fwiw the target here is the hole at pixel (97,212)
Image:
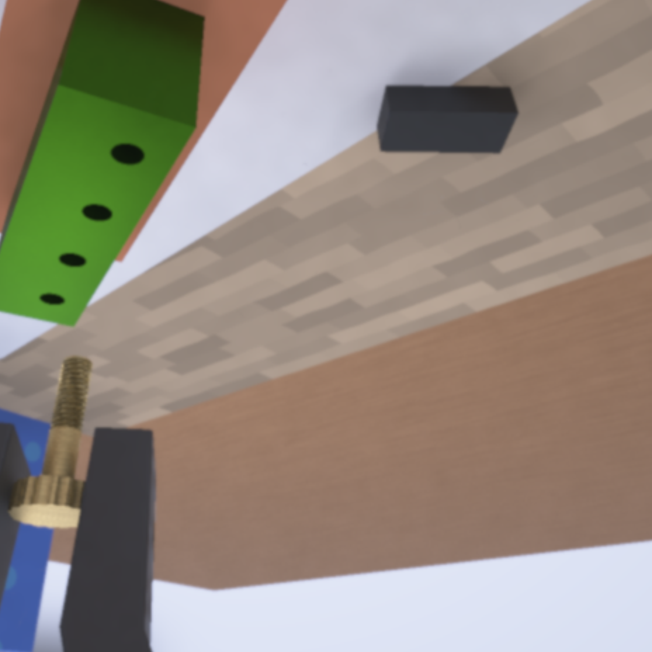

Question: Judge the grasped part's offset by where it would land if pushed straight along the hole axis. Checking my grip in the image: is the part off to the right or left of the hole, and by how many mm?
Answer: Right, 1.4 mm

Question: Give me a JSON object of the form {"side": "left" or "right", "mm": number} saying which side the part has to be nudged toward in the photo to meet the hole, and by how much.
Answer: {"side": "left", "mm": 1.4}

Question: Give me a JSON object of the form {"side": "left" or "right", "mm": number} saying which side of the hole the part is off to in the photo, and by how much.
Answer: {"side": "right", "mm": 1.4}

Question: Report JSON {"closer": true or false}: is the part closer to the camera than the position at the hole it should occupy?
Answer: {"closer": false}

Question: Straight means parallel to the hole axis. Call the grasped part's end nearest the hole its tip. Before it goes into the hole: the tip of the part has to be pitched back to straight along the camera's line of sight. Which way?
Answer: Toward the lens
